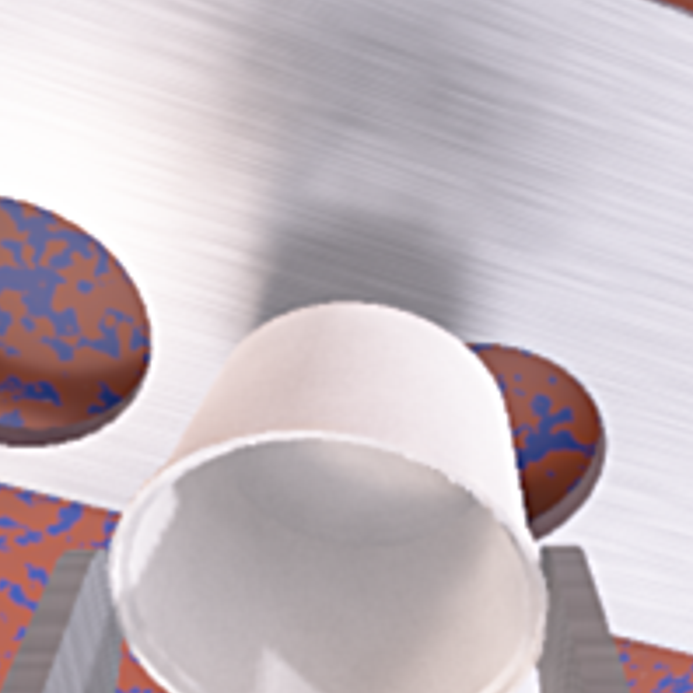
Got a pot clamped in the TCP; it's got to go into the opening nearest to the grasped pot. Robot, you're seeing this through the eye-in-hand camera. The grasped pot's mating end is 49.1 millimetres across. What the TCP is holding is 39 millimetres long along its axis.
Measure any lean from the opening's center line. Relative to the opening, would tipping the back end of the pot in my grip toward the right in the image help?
Yes
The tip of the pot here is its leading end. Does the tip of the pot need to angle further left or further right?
Further left
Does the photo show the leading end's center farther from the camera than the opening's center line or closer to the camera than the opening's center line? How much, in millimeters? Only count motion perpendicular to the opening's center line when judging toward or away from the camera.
21.2 mm closer
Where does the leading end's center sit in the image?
[356, 434]
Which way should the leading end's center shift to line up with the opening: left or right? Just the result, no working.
right
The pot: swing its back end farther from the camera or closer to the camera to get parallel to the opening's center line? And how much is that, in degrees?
1.2° farther
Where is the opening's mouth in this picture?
[470, 458]
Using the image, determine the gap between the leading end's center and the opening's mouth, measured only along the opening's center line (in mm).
18.4
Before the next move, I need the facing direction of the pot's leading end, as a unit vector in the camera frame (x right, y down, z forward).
[0.09, -0.52, 0.85]
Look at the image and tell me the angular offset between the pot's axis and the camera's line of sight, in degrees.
36.5
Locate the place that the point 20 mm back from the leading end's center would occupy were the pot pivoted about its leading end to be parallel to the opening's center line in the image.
[355, 515]
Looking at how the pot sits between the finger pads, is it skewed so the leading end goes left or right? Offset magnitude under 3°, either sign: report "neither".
right
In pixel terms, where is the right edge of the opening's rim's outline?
[606, 448]
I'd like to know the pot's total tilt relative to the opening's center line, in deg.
5.8
